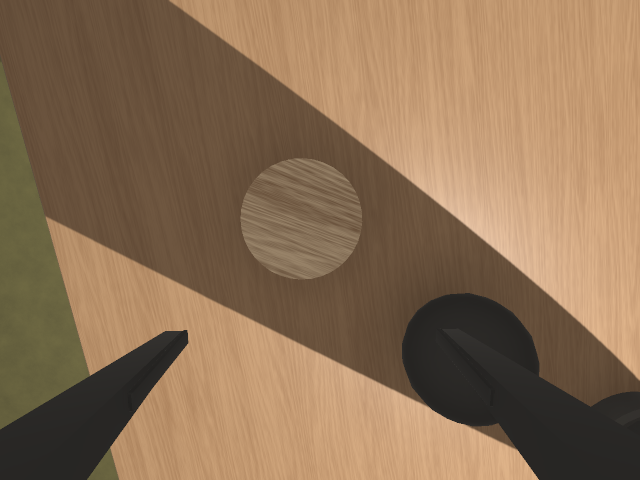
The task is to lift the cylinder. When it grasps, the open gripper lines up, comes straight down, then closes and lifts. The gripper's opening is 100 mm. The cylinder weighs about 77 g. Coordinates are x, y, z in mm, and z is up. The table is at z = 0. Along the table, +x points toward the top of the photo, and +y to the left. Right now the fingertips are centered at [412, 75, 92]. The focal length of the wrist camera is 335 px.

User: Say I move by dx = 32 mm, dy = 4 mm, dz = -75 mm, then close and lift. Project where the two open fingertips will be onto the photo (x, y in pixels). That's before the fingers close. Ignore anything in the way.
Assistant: [224, 233] and [387, 232]

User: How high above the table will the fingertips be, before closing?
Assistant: 16 mm

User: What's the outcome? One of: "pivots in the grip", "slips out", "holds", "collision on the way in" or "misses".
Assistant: holds

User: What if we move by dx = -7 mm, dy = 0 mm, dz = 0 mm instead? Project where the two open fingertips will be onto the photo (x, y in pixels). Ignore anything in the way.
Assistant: [189, 351] and [434, 349]

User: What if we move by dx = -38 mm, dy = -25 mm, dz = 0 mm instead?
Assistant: [253, 420] and [488, 417]

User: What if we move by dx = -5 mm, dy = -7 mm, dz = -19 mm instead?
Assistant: [218, 328] and [435, 327]

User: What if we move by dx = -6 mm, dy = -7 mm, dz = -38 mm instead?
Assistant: [229, 314] and [421, 313]

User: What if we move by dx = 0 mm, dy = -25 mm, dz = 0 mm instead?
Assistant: [251, 335] and [496, 333]

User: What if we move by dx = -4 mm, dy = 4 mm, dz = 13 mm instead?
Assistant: [164, 364] and [437, 361]

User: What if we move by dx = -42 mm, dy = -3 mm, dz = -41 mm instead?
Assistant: [226, 375] and [410, 373]

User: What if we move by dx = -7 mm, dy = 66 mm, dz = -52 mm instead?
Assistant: [104, 307] and [285, 306]
